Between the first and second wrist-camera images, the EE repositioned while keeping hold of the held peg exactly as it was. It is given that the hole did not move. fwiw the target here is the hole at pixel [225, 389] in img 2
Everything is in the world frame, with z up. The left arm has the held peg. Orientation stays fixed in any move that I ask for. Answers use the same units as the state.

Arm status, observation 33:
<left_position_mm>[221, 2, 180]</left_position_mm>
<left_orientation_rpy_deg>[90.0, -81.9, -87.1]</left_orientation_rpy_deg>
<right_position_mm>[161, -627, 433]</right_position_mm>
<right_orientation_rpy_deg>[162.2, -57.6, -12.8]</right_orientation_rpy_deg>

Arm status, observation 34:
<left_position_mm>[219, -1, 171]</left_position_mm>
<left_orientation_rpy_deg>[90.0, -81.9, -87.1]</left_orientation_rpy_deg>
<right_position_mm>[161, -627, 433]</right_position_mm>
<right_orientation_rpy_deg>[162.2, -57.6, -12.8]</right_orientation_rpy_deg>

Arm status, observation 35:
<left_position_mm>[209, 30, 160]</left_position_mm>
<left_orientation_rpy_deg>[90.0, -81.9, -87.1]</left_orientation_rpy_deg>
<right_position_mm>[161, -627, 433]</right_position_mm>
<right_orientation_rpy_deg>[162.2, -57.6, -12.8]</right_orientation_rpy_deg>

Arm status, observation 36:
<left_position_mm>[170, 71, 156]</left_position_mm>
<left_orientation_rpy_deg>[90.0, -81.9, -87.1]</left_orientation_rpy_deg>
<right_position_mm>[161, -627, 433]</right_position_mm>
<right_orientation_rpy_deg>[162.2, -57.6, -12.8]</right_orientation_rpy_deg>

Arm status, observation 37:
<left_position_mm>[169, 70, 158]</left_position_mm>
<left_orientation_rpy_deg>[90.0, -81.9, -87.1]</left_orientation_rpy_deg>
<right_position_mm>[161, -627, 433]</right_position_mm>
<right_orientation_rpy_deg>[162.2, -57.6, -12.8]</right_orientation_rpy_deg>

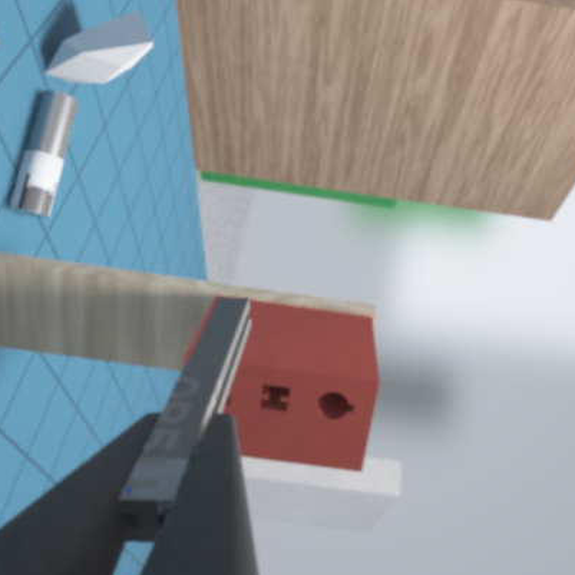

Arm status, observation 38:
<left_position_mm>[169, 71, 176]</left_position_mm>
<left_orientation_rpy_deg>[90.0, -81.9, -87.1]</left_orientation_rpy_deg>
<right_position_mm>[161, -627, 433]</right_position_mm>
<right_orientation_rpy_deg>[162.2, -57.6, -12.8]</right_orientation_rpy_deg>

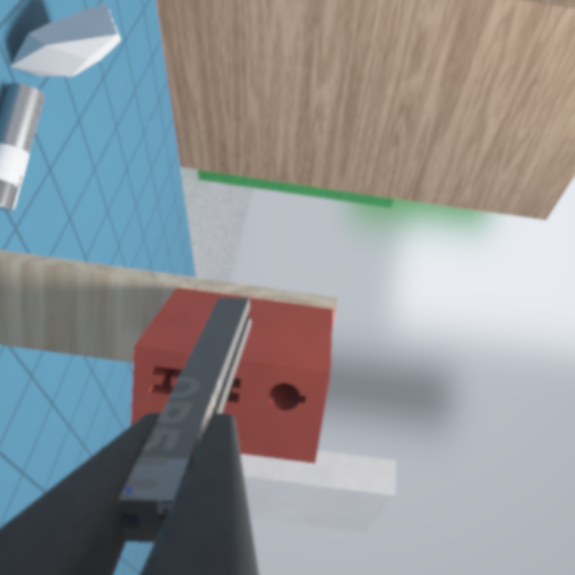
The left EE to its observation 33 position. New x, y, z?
[221, 2, 180]
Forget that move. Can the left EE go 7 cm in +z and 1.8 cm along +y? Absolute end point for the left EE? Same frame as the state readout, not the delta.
[169, 89, 246]
